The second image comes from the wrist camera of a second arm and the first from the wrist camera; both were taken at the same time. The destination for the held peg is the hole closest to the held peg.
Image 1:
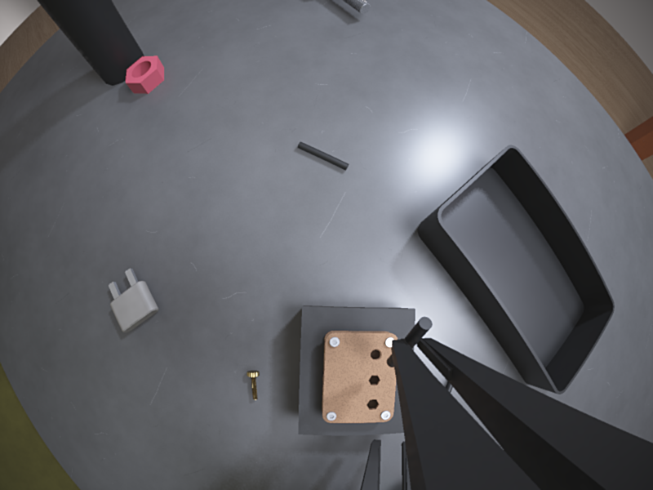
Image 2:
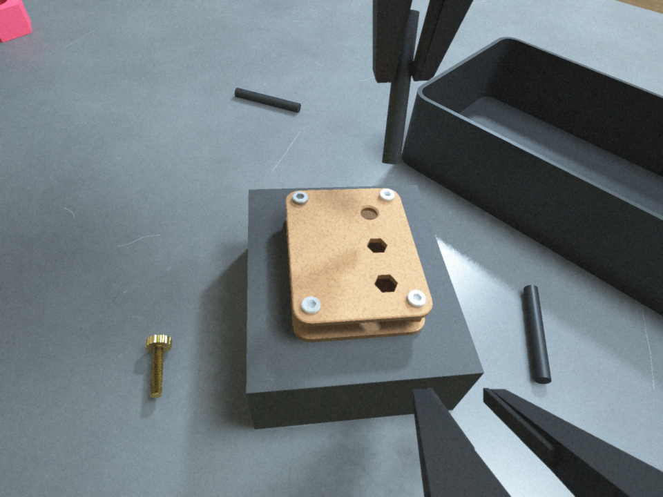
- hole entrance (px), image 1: (375, 354)
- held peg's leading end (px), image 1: (391, 362)
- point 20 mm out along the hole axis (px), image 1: (383, 361)
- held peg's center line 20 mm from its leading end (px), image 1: (404, 347)
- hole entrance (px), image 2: (369, 212)
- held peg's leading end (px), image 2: (390, 163)
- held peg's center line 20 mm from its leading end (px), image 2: (398, 99)
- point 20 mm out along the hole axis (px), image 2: (377, 171)
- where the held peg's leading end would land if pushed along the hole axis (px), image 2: (379, 212)
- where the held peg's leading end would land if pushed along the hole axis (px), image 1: (382, 354)
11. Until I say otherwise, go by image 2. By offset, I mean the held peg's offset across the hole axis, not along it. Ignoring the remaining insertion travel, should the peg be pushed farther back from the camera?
No.
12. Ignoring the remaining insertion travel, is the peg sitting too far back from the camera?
Yes.
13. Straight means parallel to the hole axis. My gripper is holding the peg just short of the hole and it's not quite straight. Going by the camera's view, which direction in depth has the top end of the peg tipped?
Away from the camera
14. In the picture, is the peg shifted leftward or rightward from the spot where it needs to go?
It's shifted rightward.
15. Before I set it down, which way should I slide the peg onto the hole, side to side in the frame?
Left
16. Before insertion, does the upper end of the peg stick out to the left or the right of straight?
left
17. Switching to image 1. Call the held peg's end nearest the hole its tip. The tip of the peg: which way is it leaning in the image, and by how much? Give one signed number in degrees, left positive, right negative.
5.8°
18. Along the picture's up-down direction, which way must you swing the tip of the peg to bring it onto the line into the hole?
Upward
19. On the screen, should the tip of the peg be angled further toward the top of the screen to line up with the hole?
Yes
